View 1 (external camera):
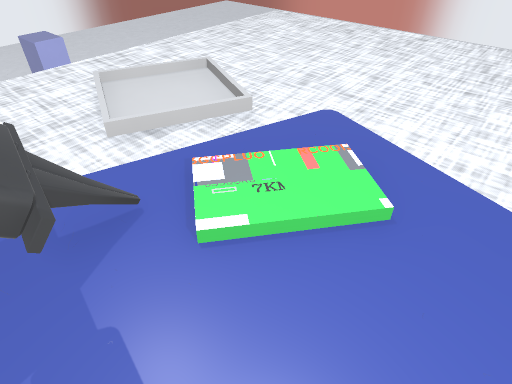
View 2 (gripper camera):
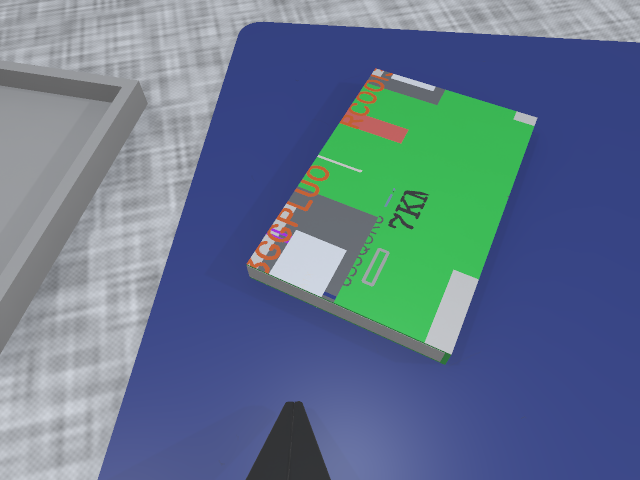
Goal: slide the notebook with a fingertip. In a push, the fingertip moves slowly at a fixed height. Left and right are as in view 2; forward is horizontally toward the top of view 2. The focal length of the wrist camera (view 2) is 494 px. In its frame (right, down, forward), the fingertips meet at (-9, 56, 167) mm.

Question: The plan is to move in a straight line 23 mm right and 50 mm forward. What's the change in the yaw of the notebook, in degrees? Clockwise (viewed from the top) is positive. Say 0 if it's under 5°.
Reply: 0

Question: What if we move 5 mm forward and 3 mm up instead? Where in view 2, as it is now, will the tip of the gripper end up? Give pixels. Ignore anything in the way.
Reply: (294, 388)

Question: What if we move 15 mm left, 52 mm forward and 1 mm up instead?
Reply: (259, 270)
